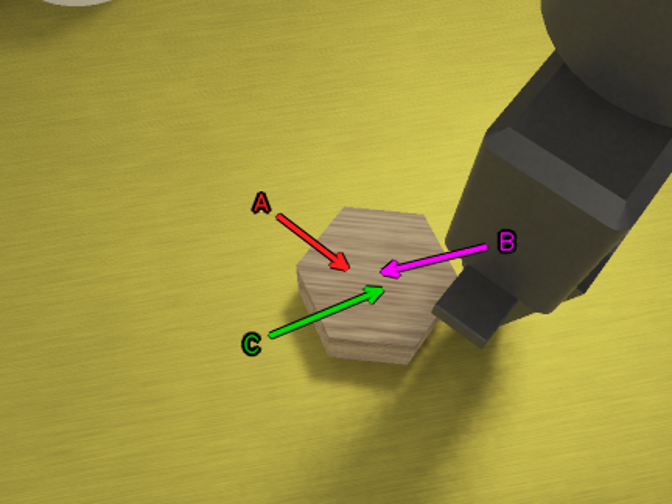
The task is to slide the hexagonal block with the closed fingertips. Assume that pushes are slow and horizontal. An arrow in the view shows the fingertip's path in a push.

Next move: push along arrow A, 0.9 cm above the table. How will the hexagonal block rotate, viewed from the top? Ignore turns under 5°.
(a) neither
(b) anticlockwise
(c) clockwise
a
